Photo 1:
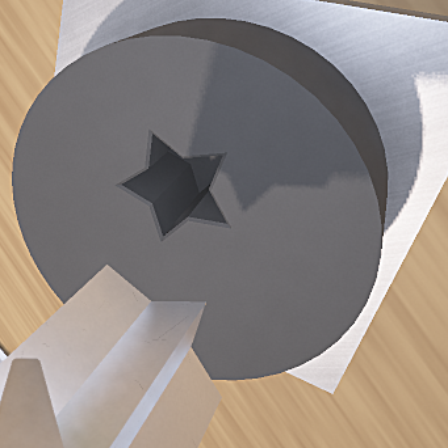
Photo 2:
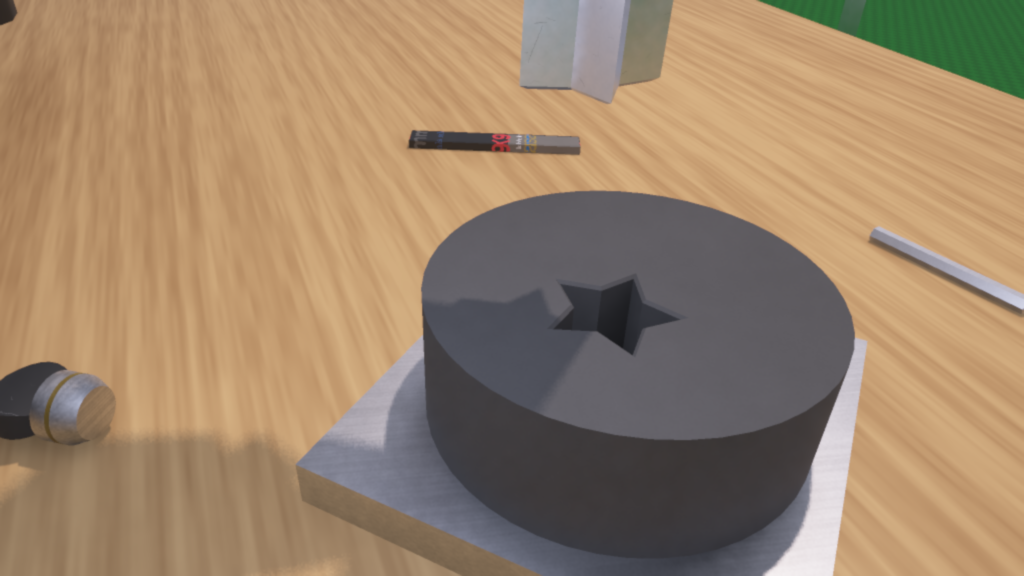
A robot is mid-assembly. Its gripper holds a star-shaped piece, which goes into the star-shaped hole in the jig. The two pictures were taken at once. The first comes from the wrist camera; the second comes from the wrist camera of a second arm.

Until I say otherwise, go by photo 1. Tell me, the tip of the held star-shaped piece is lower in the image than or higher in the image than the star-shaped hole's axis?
Lower

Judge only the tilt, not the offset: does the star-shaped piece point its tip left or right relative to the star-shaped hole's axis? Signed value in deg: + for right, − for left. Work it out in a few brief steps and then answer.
Tip at (147, 337)
30 mm back along its center line: (84, 420)
If it were straight, that would be at (87, 426)
The difference has a component of 4.2 px left
At about 5.19 px/mm, that's 4.2 / 5.19 = 0.8 mm
Its tail end leans asin(0.8 / 30) = 2° that way, so its tip points right
=> 2

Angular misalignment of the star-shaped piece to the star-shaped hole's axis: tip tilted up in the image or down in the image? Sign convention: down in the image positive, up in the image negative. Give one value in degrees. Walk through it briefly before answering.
Tip at (147, 337)
30 mm back along its center line: (84, 420)
If it were straight, that would be at (87, 426)
The difference has a component of 4.8 px up in the image
At about 3.69 px/mm, that's 4.8 / 3.69 = 1.3 mm
Its tail end leans asin(1.3 / 30) = 2° that way, so its tip points down in the image
=> 2

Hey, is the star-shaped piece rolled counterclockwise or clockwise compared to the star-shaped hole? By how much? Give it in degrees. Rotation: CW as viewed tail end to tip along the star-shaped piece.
Counterclockwise, 5°
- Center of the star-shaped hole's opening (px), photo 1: (174, 188)
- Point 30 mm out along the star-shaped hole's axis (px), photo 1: (139, 225)
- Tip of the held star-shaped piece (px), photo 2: (582, 77)
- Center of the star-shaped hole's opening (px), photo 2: (612, 309)
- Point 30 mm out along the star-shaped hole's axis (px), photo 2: (624, 219)
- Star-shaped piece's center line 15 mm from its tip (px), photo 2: (589, 18)
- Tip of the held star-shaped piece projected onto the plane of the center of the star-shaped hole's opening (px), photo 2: (564, 282)
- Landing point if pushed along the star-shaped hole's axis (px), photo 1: (222, 223)

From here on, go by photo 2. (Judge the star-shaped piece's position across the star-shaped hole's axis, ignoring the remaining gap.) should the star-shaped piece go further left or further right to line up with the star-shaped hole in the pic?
further right

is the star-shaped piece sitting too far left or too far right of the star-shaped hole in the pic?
too far left
